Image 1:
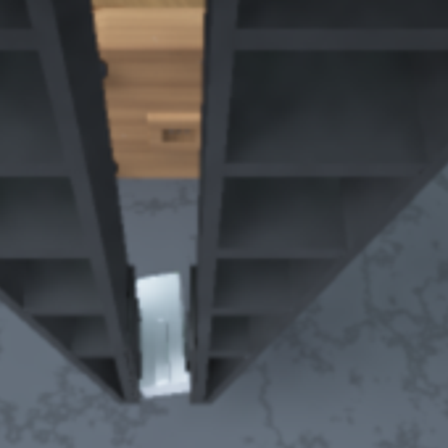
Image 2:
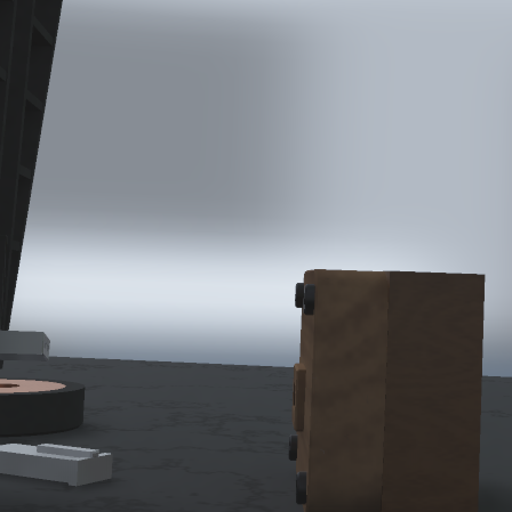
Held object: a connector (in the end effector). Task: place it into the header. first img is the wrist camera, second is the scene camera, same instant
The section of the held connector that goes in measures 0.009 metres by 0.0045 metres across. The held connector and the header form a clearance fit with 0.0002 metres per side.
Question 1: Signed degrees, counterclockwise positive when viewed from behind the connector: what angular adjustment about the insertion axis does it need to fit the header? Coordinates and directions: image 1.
-12.9
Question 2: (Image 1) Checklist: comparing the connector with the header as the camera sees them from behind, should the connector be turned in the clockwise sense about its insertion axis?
Yes
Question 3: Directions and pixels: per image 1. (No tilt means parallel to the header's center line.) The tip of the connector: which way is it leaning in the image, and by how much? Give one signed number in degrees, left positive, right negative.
2.8°
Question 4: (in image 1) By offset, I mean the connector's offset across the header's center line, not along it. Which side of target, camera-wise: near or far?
Near.
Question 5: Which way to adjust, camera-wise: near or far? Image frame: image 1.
Far.
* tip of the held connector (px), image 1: (160, 280)
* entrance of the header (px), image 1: (179, 136)
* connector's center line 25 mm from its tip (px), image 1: (166, 382)
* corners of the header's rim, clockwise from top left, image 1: (161, 129), (197, 129), (196, 143), (161, 142)
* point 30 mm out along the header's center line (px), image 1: (180, 230)
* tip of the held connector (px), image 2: (46, 346)
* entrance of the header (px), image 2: (294, 396)
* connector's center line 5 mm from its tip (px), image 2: (20, 346)
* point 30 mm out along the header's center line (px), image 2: (141, 392)
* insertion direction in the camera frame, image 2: [0.99, 0.04, 0.12]
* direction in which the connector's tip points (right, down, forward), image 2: [0.98, 0.05, 0.17]
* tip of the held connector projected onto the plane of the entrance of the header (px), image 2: (294, 353)
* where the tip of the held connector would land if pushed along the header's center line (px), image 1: (160, 112)
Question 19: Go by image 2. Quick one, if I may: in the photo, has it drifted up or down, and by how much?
Up, 9 mm
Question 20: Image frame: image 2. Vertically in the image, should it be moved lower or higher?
Lower
